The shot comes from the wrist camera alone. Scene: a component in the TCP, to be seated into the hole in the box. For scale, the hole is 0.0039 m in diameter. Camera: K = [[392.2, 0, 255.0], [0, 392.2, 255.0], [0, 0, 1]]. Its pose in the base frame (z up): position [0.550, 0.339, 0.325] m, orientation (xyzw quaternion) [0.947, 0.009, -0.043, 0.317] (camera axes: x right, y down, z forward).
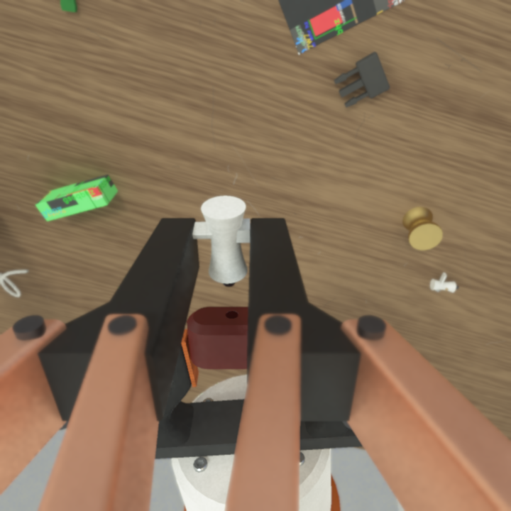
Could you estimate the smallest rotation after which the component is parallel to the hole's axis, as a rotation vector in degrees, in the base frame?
[-9, 0, 0]

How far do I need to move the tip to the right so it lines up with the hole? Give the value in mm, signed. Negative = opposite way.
1

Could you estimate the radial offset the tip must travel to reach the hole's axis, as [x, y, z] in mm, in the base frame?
[0.6, 0.1, 0.7]

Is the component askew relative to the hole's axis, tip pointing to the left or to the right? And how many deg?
1 deg right

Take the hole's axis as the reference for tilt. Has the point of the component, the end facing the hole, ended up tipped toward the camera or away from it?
Away from it

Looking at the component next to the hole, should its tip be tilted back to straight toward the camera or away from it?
Its tip should be tilted back toward the camera.

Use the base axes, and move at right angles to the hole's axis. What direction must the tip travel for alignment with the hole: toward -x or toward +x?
+x

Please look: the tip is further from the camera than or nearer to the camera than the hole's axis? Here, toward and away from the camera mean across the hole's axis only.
further
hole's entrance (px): (232,314)
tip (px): (229,283)
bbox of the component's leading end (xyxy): [222, 278, 235, 287]
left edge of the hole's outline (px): (225,314)
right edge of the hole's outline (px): (238,314)
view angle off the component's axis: 48 deg
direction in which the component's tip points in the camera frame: [0.01, 0.78, 0.62]
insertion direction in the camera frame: [0.00, 0.87, 0.50]
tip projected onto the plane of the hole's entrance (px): (230,313)
